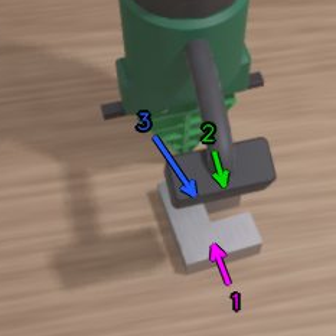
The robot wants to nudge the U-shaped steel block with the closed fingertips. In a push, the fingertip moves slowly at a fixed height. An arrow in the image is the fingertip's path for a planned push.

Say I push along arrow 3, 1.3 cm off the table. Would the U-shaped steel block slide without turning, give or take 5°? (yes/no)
yes
